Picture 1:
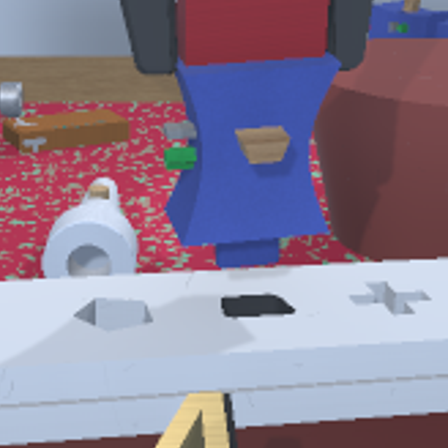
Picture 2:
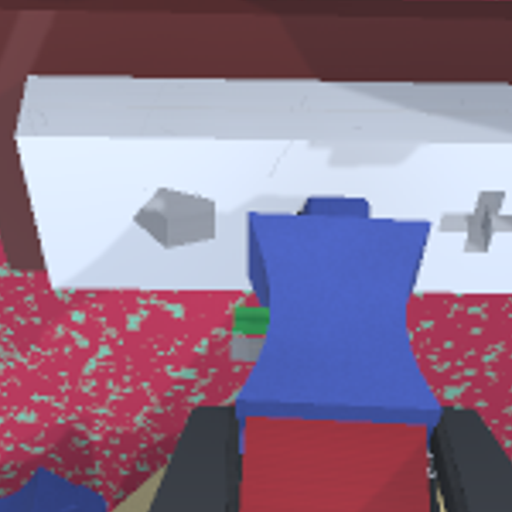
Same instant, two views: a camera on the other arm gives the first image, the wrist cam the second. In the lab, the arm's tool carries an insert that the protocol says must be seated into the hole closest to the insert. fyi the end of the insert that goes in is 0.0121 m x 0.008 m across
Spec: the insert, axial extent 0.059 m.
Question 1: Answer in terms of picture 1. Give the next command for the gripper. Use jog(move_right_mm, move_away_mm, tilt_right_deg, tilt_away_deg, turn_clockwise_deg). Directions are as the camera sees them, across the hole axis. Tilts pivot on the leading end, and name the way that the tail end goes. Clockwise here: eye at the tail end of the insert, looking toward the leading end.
jog(2.6, -8.0, 1, 6, 0)
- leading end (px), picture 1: (243, 257)
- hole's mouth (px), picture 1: (255, 305)
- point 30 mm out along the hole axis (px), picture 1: (264, 149)
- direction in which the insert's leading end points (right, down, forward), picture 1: [0.01, 0.88, 0.47]
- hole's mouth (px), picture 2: (331, 221)
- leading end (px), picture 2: (336, 212)
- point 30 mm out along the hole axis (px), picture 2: (340, 362)
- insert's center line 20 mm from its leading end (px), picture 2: (335, 315)
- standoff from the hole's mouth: 6 mm
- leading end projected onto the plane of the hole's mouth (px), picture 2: (334, 184)
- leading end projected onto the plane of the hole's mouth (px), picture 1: (242, 287)
